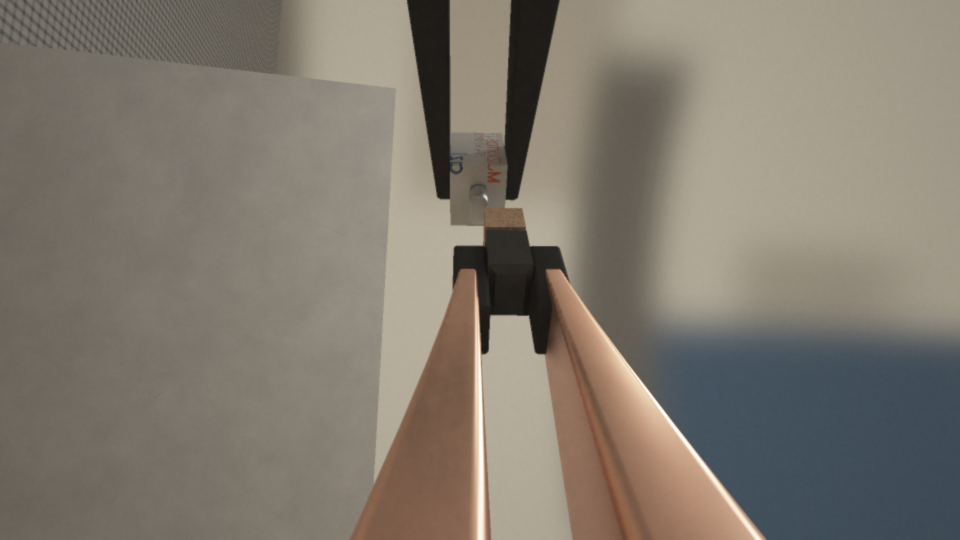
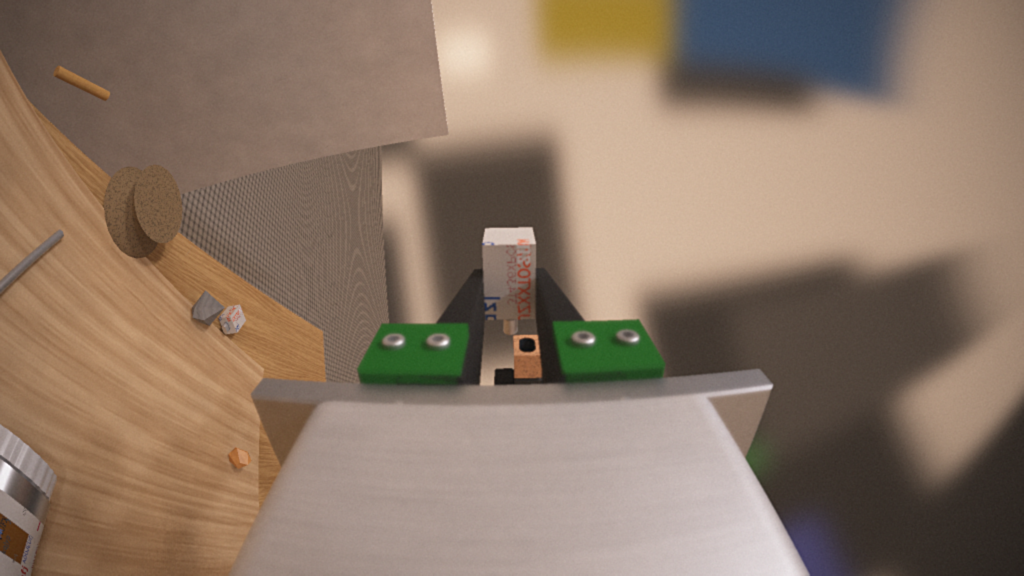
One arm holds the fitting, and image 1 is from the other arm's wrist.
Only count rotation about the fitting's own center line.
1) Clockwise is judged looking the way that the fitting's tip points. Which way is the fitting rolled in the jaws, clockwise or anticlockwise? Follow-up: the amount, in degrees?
0.0 deg
